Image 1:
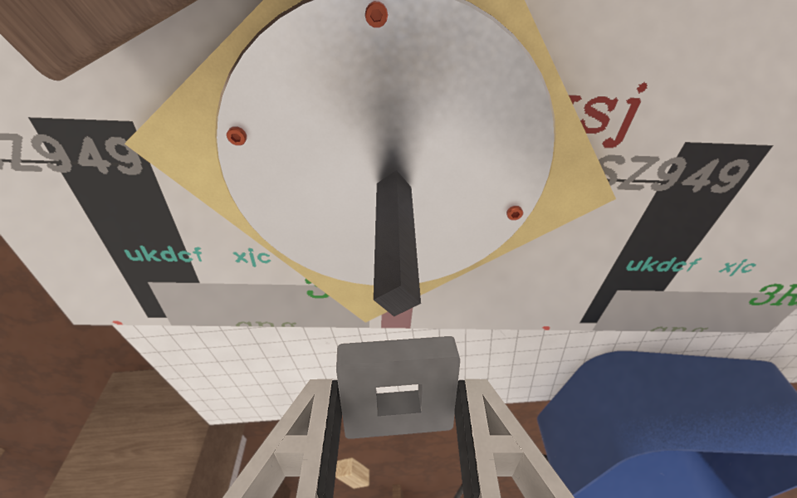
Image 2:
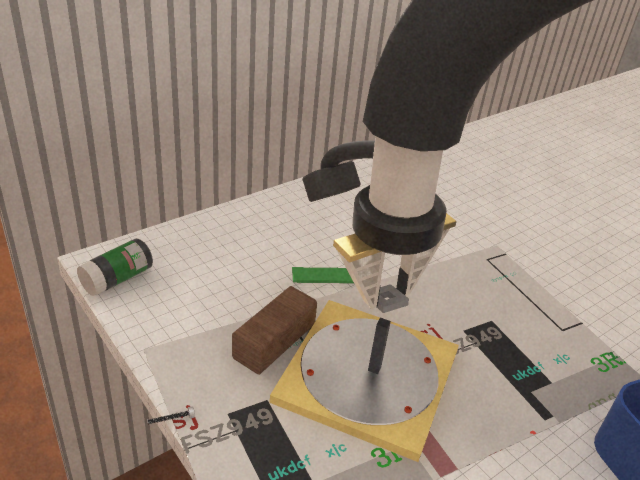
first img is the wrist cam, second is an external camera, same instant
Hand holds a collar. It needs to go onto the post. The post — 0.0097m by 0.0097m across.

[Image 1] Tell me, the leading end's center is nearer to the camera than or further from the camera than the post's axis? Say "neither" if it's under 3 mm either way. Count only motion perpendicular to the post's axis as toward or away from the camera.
neither
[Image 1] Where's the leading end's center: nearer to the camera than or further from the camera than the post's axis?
nearer
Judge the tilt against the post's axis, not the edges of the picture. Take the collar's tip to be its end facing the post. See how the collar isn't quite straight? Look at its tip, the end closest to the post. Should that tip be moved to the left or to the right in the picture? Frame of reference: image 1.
Right
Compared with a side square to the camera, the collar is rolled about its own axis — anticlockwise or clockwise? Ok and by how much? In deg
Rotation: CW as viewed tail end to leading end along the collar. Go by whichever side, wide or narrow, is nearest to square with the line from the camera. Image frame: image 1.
clockwise, 3°
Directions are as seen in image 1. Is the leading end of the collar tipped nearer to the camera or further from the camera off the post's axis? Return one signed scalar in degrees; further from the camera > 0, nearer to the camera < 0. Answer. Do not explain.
10
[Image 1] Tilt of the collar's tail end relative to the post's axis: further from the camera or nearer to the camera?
nearer
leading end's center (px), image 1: (397, 377)
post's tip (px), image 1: (397, 301)
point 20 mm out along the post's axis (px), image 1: (399, 364)
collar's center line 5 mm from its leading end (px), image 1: (398, 395)
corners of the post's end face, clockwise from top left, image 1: (373, 300), (400, 285), (421, 303), (394, 316)
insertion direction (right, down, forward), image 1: [-0.02, -0.68, 0.73]
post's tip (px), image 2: (383, 322)
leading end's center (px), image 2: (386, 301)
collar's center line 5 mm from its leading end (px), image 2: (387, 296)
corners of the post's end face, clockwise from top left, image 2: (380, 317), (390, 321), (387, 328), (376, 324)
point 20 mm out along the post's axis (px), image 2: (387, 305)
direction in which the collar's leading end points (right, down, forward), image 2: [-0.05, 0.88, 0.46]
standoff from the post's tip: 24.1 mm
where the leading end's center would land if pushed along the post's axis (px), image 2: (382, 322)
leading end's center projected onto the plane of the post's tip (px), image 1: (395, 299)
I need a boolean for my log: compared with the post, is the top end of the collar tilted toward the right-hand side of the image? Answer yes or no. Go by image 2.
no
